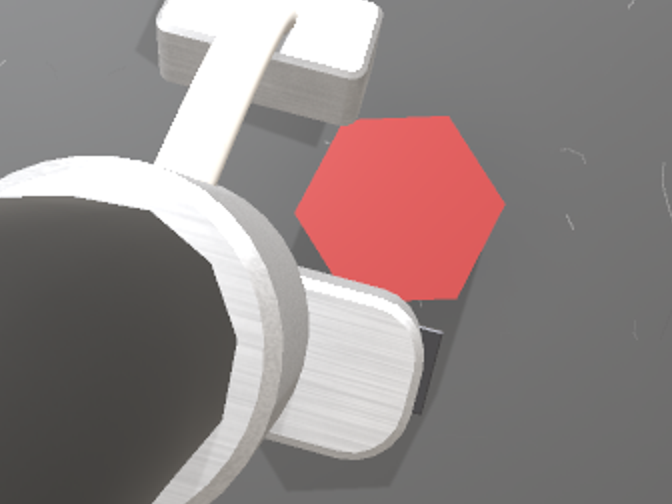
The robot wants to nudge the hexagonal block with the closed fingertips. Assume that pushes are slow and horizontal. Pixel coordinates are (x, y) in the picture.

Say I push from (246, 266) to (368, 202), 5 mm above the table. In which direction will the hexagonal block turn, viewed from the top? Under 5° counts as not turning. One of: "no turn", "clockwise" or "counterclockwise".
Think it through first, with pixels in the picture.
In the picture, it goes mostly right.
The center of mass is at (400, 210).
The push's line passes above the center of mass.
Pushing right, above the center of mass, turns it clockwise.
Answer: clockwise
